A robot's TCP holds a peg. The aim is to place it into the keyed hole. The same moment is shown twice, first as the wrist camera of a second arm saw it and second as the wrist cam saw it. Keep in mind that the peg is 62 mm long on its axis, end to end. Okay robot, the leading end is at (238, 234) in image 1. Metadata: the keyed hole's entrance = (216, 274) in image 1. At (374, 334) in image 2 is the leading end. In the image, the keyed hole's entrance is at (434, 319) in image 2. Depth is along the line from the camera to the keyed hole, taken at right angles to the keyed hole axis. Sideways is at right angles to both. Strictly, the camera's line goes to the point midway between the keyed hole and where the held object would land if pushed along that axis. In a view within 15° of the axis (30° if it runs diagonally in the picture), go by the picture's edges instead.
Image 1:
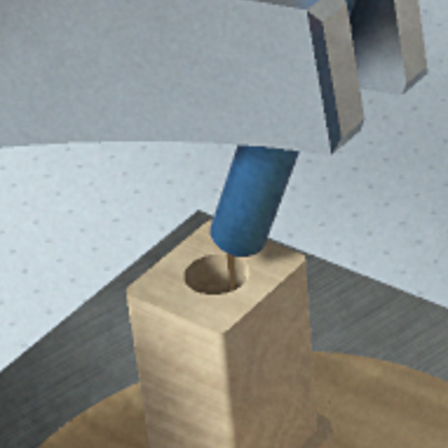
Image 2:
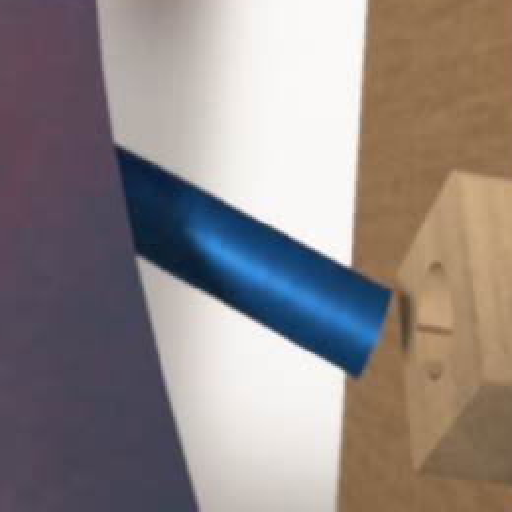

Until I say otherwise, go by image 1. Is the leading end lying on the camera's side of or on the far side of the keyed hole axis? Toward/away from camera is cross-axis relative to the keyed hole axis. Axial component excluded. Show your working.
Image 1: leading end at (238, 234), keyed hole at (216, 274)
Image 2: leading end at (374, 334), keyed hole at (434, 319)
Let g be the gap along the axis, d the offset away from image 1's camera, and s the offset to the right in image 1
s ≈ 3.1 mm
In image 1 it looks 4.5 mm out along the axis: 0.79 g + 0.61 d - 0.01 s = 4.5
In image 2 it looks 1.7 mm across the axis (down is positive): 0.92 d - 0.39 s = 1.7
Solving: g = 3.3 mm, d = 3.2 mm
So: far side

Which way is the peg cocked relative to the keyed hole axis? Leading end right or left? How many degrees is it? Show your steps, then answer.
Leading end at (238, 234)
10 mm back along its center line: (256, 181)
If it were straight, that would be at (231, 166)
The difference has a component of 23.5 px right
At about 8.48 px/mm, that's 23.5 / 8.48 = 2.8 mm
Its tail end leans asin(2.8 / 10) = 16° that way, so its leading end points left
So: left, 16°

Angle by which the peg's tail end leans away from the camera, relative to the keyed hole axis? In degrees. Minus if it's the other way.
-15

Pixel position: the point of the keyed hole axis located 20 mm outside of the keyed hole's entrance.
(201, 136)

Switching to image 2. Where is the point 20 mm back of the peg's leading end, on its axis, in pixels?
(141, 206)

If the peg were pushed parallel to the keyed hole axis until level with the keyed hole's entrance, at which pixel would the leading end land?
(418, 341)

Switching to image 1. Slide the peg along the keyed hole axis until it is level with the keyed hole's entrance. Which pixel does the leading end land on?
(240, 256)
